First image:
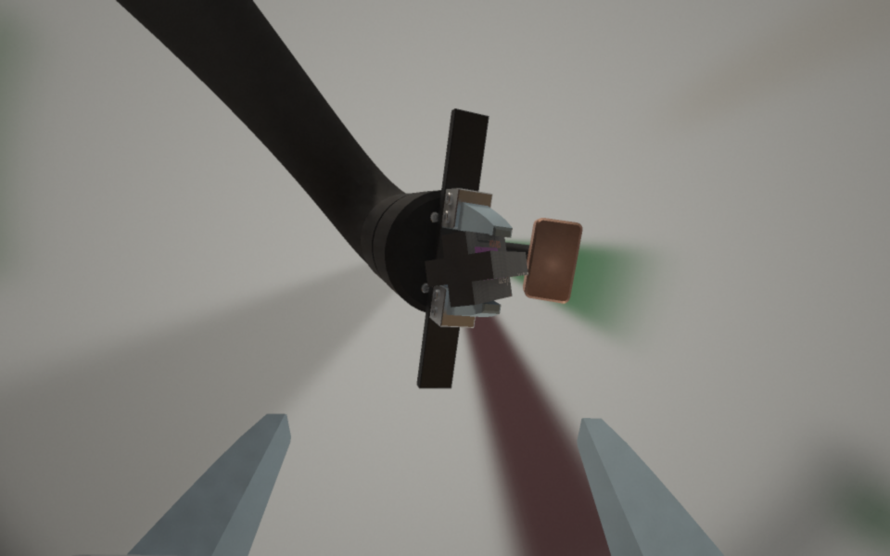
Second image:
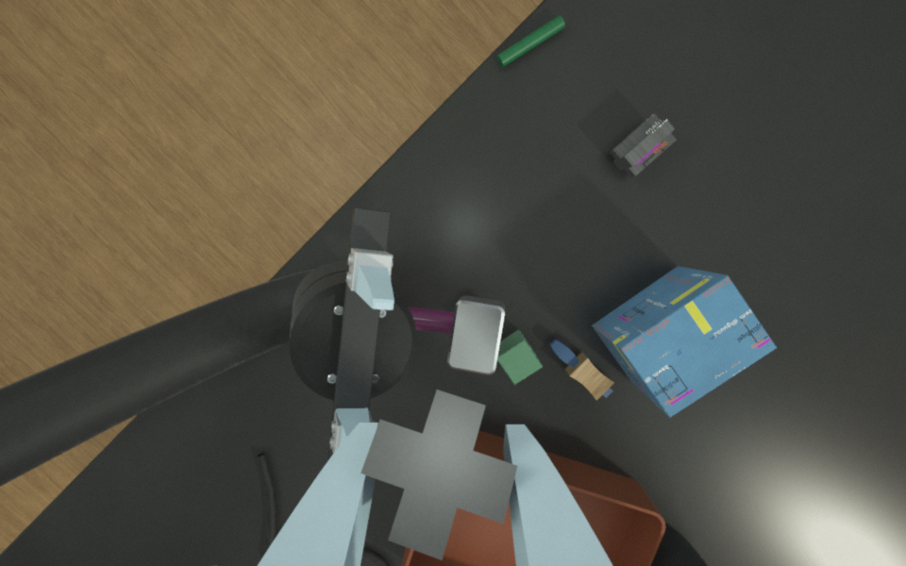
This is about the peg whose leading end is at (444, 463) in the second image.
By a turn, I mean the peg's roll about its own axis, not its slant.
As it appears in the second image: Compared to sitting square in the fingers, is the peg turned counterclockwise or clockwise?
clockwise
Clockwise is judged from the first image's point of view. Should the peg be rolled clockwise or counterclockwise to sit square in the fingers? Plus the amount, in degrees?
clockwise, 17°
